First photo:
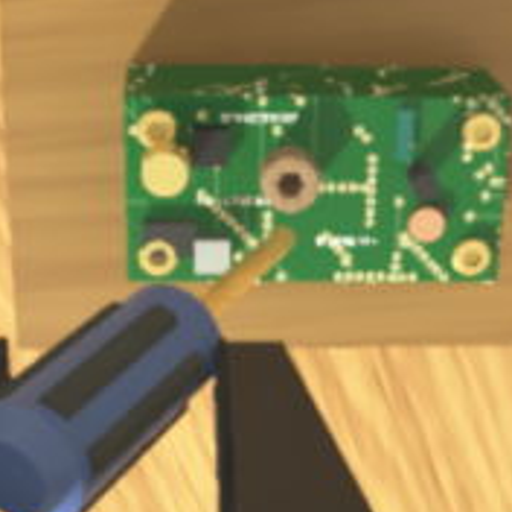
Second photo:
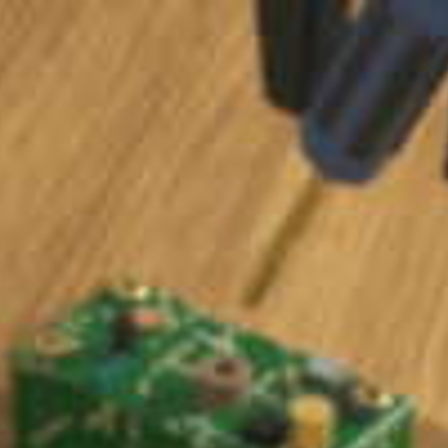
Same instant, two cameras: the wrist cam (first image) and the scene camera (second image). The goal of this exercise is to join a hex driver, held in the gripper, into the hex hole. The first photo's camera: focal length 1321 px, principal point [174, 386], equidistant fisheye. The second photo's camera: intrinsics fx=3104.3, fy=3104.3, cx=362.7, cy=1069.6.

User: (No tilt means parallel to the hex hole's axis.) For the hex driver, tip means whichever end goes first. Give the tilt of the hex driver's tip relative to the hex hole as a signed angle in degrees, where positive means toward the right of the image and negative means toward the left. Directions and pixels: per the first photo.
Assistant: +26°
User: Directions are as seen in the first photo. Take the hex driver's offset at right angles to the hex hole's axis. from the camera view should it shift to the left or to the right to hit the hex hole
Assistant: to the right
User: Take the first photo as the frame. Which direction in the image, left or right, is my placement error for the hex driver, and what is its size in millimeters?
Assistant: Left, 3 mm
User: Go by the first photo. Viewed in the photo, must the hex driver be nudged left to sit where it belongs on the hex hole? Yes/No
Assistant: No
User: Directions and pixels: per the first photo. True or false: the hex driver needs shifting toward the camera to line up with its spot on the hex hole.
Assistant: True
